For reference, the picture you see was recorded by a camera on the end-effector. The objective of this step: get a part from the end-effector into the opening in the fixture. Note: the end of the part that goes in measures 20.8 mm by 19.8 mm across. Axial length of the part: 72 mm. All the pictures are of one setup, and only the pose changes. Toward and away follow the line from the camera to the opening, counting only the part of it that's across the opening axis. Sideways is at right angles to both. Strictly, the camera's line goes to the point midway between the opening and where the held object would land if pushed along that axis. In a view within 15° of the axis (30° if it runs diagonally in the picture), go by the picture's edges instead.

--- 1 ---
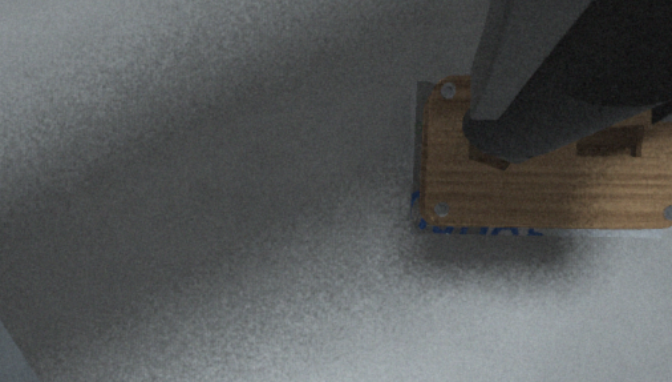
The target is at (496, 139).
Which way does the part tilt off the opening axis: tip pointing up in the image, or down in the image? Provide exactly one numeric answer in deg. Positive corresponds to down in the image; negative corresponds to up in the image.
0
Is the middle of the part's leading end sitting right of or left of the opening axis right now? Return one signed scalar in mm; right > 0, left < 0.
0.0

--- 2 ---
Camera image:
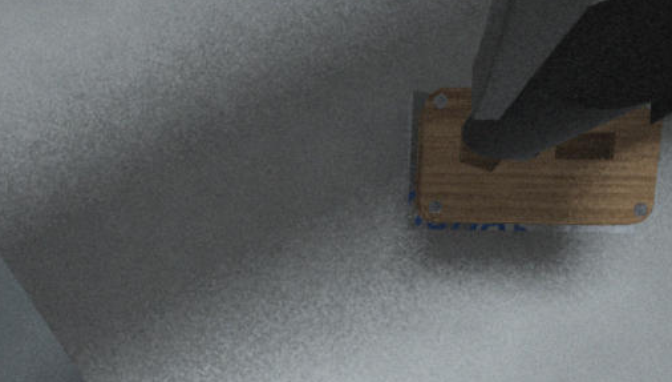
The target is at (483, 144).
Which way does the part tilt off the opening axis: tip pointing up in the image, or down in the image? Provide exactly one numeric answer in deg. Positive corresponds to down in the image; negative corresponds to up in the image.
0
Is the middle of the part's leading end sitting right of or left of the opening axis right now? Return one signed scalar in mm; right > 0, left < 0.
-1.4

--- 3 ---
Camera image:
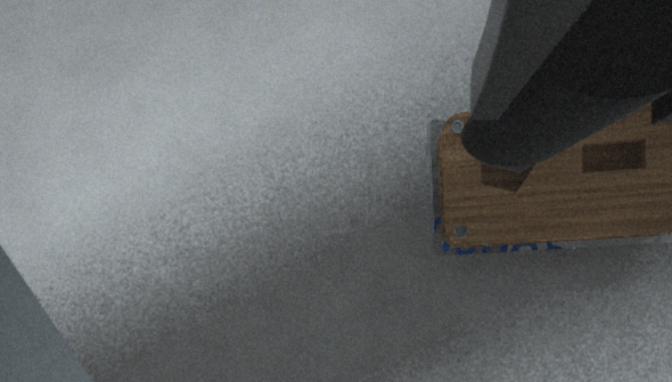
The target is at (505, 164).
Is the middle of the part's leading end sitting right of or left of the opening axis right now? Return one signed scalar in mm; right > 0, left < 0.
-6.8

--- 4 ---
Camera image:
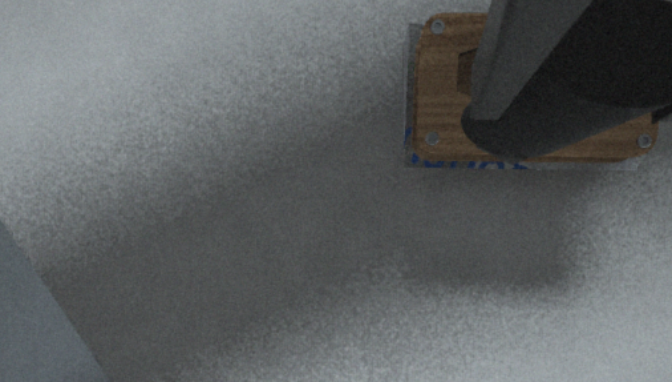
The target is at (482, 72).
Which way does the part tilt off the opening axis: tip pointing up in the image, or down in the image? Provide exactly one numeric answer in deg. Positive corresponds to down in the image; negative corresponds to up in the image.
0

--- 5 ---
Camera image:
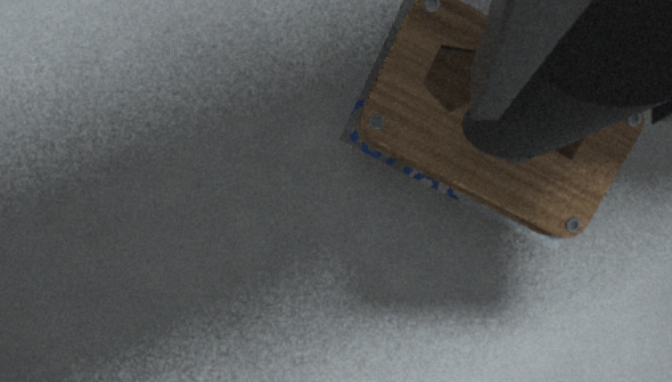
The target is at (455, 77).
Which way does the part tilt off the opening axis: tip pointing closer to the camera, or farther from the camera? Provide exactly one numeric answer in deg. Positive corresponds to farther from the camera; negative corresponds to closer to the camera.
2
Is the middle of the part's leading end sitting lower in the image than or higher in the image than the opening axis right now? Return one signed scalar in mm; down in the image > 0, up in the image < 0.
23.3

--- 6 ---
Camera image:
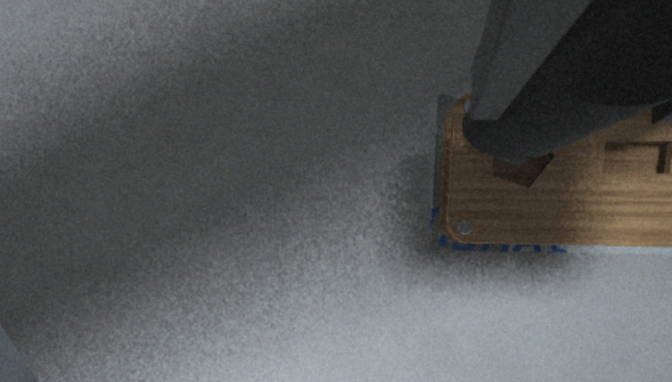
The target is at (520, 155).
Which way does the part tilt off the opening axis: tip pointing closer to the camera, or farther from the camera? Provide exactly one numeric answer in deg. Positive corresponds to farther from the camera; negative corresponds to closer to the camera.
0
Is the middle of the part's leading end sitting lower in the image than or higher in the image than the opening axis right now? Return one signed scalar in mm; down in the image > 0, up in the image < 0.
-8.6

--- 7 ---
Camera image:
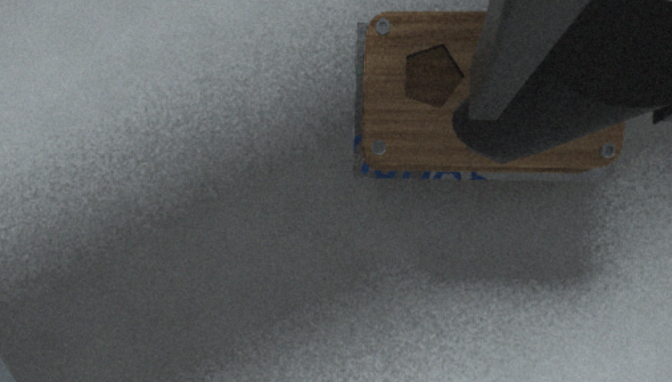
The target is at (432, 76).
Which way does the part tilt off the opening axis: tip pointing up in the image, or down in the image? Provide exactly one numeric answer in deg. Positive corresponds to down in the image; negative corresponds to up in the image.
0
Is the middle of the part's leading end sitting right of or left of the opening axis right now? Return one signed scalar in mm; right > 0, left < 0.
17.9

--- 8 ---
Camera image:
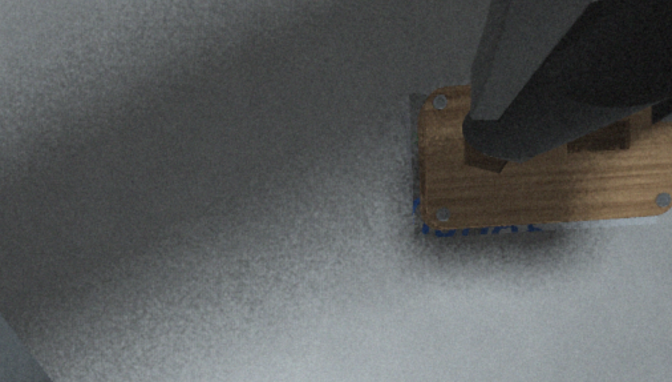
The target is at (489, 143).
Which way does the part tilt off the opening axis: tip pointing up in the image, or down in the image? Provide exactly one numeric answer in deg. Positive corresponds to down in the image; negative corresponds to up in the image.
0
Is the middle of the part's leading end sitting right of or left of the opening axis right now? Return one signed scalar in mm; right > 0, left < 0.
-0.1
